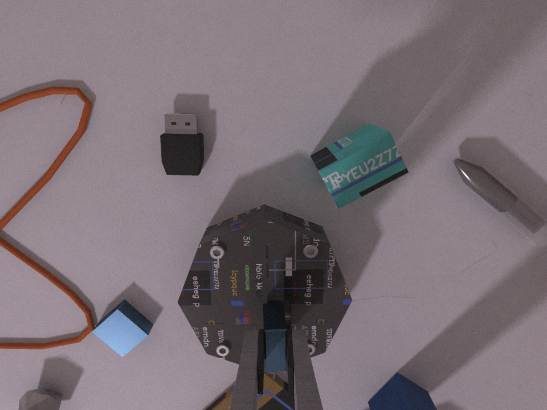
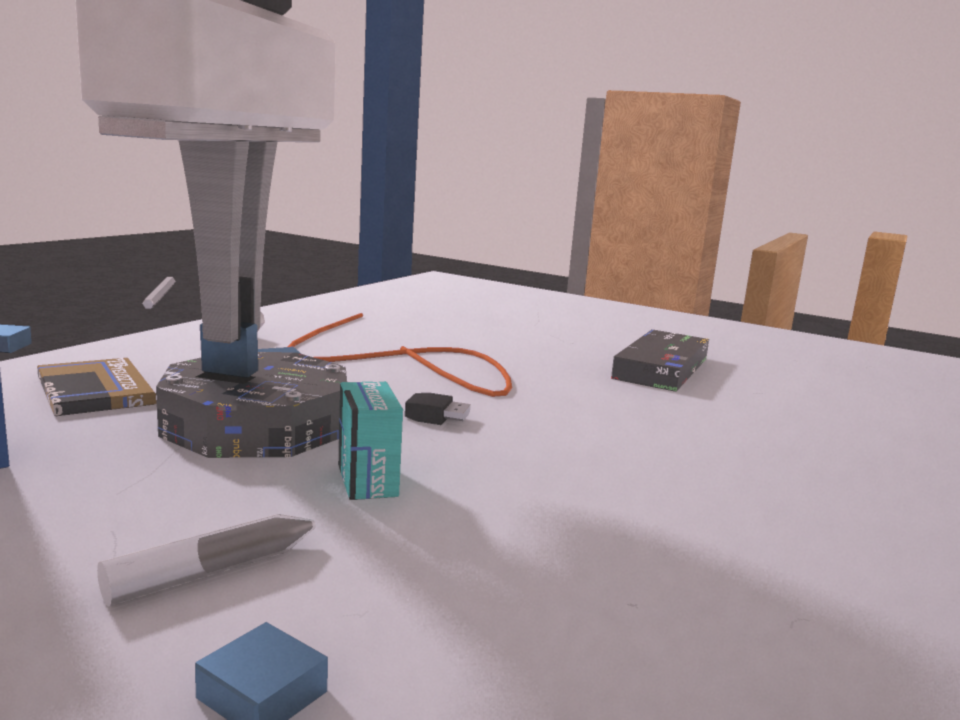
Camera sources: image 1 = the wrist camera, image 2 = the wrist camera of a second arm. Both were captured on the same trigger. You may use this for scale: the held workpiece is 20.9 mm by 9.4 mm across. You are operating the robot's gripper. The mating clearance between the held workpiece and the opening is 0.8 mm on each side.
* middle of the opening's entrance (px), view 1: (279, 321)
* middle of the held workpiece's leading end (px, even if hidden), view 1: (273, 322)
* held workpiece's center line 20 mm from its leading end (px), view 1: (275, 349)
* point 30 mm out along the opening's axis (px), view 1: (280, 364)
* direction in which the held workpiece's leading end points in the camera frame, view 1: [-0.05, -0.30, 0.95]
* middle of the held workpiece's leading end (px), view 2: (230, 372)
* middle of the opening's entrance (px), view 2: (225, 376)
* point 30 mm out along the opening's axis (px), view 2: (224, 307)
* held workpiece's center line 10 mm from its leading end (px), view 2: (229, 349)
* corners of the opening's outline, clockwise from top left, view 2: (194, 377), (208, 370), (256, 376), (244, 384)
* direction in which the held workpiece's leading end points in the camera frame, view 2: [-0.06, 0.95, 0.32]
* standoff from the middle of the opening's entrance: 1.4 mm
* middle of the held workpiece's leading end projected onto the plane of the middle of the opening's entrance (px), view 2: (230, 375)
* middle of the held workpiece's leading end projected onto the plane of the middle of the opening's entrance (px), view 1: (273, 320)
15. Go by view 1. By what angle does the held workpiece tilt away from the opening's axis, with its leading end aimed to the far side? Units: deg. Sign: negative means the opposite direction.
0
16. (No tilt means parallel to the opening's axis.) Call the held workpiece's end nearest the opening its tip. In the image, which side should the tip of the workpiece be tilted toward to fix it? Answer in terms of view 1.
Right
